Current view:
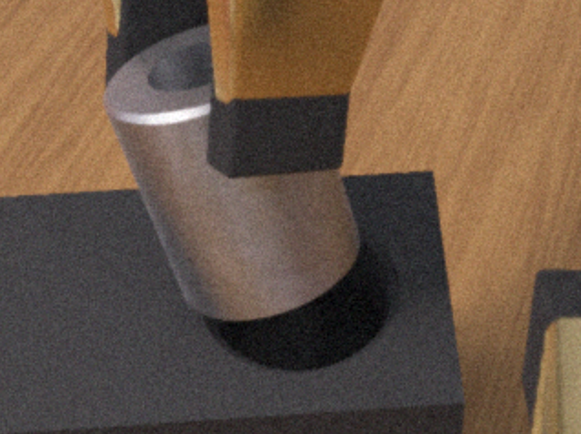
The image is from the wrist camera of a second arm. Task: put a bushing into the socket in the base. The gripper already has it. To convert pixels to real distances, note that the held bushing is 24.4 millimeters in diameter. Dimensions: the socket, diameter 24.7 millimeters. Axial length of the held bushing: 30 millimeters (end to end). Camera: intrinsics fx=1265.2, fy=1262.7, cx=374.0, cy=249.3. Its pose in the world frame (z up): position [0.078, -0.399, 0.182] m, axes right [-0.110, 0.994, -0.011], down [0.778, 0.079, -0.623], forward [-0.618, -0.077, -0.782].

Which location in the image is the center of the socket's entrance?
(300, 288)
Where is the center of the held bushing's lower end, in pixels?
(270, 261)
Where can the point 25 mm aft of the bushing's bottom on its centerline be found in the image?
(210, 97)
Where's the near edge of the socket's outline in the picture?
(308, 364)
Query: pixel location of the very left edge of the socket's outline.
(208, 298)
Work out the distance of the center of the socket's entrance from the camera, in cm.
17.0 cm
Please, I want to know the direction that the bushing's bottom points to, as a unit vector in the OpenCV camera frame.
[0.25, 0.80, 0.55]
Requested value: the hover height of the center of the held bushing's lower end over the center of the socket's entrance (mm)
4.6 mm
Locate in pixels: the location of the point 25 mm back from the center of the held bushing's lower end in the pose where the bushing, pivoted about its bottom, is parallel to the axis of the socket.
(254, 129)
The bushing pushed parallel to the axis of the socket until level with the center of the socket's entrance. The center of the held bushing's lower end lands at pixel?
(273, 282)
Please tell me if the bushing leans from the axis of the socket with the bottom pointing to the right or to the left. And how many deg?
Right, 11°
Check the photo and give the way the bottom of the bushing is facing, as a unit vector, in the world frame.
[0.26, 0.27, -0.93]
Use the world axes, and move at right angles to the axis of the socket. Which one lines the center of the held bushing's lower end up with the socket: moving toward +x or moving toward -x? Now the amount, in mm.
+x, 0.7 mm
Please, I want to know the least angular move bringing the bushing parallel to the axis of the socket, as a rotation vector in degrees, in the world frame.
[-16, 15, 0]
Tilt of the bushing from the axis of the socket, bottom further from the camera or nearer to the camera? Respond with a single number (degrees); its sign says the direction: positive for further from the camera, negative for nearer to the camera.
-19
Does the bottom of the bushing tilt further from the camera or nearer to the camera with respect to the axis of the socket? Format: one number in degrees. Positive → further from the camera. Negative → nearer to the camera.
-19
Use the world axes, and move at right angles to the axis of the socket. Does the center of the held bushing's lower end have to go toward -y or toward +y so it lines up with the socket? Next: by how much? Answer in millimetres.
+y, 3.8 mm
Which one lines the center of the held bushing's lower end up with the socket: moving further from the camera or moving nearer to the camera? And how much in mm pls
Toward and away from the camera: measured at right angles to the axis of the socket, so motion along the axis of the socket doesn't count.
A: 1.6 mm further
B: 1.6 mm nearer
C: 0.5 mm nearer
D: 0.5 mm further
B
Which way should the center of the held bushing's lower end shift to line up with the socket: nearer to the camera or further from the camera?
Nearer
